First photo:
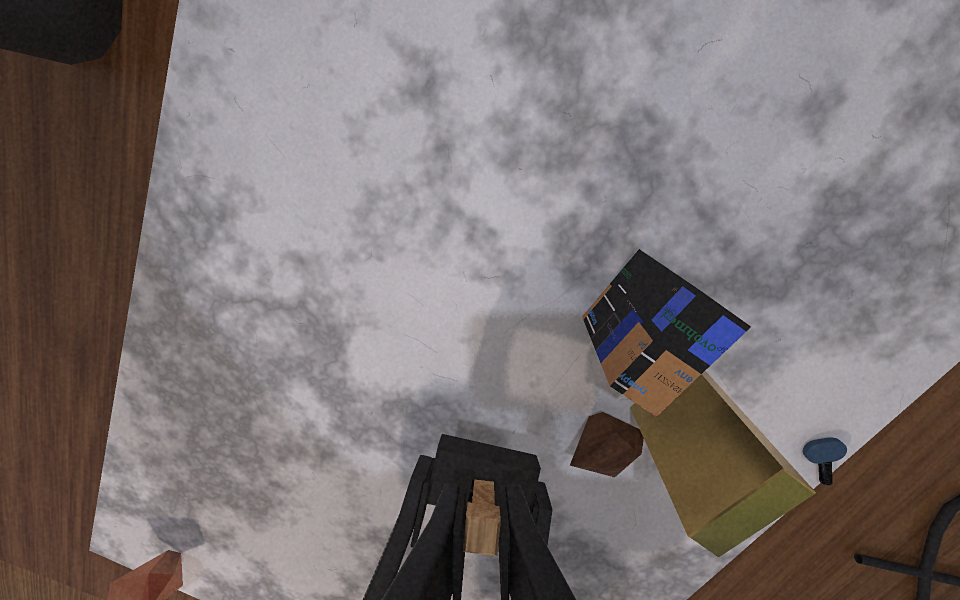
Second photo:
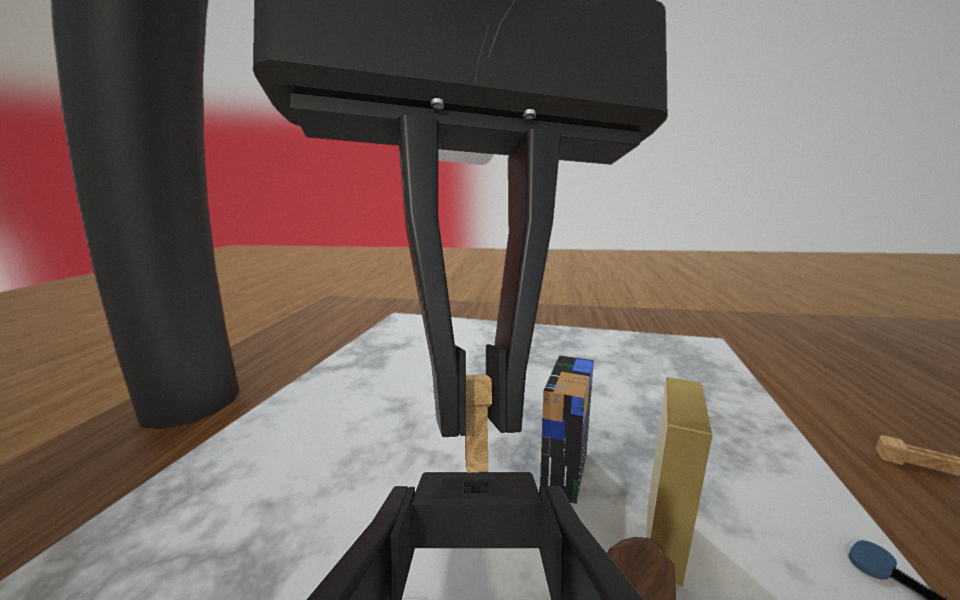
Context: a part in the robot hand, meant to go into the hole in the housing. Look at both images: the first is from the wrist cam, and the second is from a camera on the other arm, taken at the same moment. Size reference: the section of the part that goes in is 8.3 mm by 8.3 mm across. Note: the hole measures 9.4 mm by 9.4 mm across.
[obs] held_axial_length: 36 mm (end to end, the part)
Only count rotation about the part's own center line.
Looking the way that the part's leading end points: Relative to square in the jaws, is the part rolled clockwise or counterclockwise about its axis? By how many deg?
5.6° clockwise

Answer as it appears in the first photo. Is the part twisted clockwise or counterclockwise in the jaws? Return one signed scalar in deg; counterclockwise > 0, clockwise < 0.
-5.6

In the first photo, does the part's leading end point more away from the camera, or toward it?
away
